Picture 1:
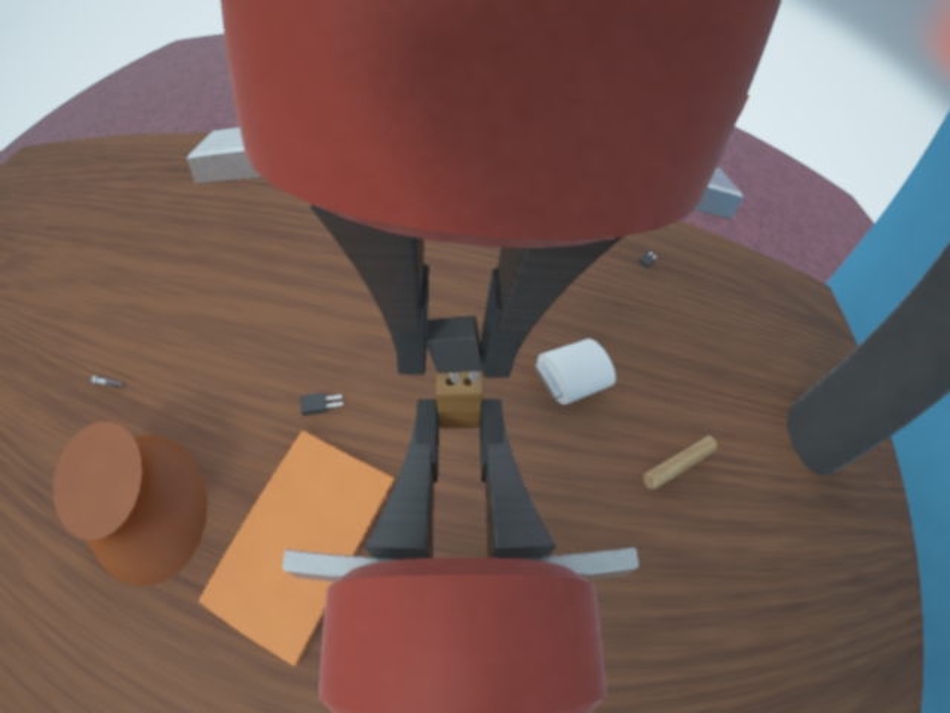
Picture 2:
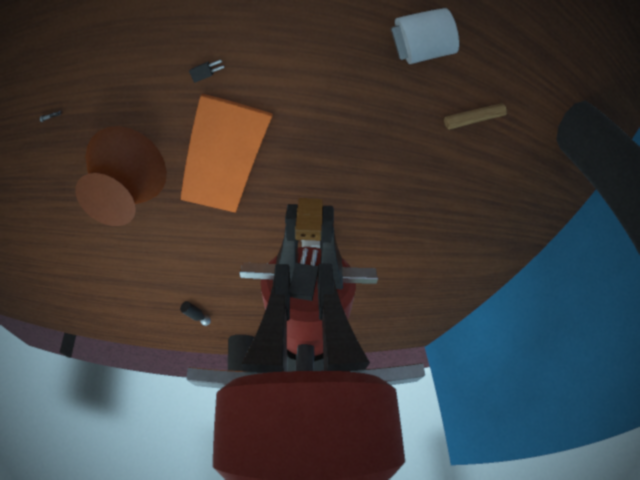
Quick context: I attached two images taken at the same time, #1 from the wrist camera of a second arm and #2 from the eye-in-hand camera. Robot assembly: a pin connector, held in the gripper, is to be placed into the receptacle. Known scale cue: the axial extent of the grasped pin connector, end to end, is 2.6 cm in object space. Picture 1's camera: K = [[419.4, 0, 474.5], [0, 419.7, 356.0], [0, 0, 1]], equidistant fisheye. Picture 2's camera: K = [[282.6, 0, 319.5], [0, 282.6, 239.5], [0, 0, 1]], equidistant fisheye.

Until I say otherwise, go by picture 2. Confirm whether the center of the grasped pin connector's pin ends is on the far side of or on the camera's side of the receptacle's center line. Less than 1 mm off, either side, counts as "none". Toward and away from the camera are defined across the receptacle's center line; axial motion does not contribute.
Far side

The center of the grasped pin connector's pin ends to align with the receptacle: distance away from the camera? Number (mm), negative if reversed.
-3.2

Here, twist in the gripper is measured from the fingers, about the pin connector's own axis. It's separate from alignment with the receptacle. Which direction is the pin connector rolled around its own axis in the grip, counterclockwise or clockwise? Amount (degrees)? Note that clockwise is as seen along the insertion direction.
Counterclockwise, 1°

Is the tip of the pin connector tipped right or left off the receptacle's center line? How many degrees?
Right, 7°

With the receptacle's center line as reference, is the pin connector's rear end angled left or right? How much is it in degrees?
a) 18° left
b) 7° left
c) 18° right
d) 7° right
b

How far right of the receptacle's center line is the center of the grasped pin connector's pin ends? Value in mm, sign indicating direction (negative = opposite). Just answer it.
1.6

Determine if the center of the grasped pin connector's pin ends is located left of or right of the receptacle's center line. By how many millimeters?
Right, 1.6 mm
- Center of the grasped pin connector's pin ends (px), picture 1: (464, 379)
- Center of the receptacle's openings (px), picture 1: (459, 381)
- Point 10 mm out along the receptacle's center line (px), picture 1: (459, 362)
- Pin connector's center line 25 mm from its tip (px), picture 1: (451, 330)
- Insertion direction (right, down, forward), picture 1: [-0.03, 0.56, 0.83]
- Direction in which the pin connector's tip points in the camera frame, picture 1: [0.10, 0.48, 0.87]
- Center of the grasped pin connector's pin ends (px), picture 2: (310, 250)
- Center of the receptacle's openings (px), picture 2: (308, 235)
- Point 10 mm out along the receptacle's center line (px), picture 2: (307, 251)
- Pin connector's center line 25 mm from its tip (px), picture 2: (301, 295)
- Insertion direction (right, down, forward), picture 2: [0.03, -0.78, 0.62]
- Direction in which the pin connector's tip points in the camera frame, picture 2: [0.16, -0.82, 0.54]
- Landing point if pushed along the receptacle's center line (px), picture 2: (311, 239)
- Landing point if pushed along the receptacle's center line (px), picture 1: (464, 390)

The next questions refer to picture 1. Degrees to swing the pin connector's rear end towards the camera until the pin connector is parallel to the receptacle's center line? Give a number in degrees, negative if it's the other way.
-6

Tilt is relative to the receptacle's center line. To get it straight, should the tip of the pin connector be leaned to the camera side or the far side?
Lean it 6° to the camera side.
